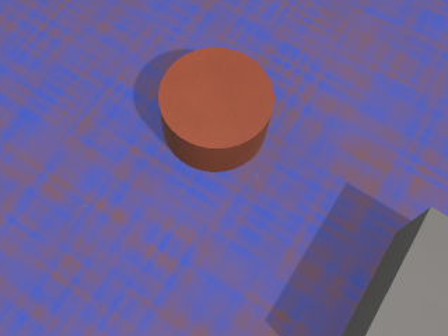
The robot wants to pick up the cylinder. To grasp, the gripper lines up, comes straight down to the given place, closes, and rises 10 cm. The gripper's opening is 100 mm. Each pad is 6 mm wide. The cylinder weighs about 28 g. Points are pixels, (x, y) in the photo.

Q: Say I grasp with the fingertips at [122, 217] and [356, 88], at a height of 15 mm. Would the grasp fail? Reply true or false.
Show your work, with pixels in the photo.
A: Way in: clear.
The fingers overlap it by 8 mm from their tips.
They meet a corner or a slope.
That's too steep for friction to hold.
Answer: true
